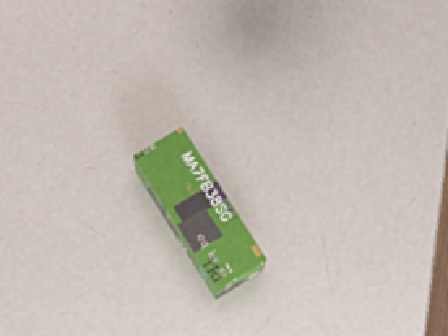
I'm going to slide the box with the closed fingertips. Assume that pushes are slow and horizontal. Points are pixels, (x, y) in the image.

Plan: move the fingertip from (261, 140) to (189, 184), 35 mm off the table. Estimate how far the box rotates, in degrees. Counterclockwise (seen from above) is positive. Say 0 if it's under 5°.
26

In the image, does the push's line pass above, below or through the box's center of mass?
Above it

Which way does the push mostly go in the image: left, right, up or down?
left
